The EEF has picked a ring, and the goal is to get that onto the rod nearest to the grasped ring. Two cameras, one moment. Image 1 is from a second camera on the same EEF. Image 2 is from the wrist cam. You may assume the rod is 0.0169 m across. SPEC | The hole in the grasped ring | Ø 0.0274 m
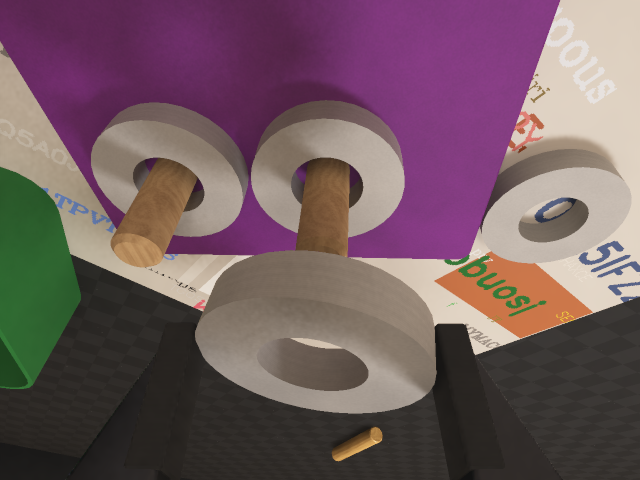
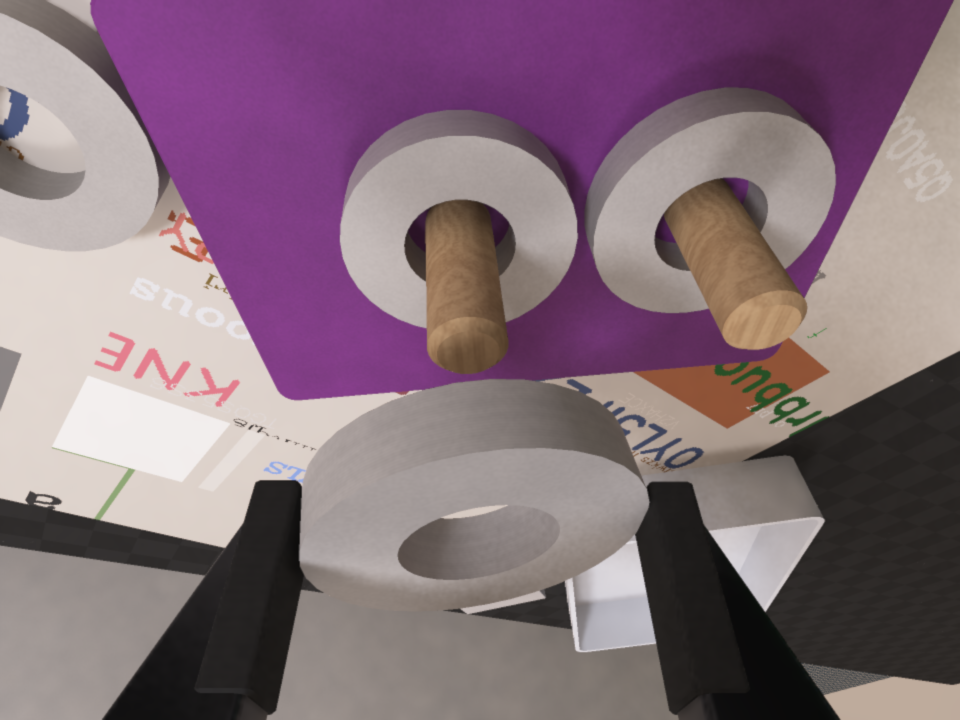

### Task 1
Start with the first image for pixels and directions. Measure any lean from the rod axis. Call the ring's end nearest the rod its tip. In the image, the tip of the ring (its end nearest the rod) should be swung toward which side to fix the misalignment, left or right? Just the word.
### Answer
left
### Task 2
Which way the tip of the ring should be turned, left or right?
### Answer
It should be turned to the left.
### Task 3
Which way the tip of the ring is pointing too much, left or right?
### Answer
It points too much to the right.
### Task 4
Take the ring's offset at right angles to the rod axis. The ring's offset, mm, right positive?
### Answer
1.3 mm
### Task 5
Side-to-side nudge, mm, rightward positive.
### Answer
-1.3 mm
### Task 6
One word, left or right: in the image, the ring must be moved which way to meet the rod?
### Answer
left
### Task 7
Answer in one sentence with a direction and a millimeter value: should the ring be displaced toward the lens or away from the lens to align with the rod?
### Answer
It should be displaced 5.7 mm away from the lens.
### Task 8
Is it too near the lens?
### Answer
Yes
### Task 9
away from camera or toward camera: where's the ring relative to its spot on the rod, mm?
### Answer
toward camera, 5.7 mm
